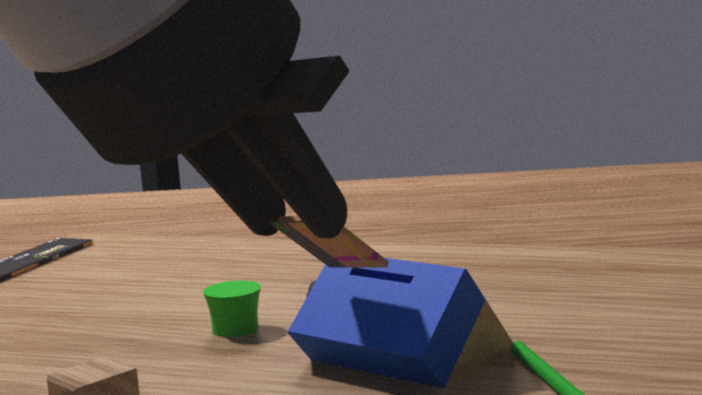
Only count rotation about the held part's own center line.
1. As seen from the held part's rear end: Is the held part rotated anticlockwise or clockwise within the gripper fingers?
Anticlockwise
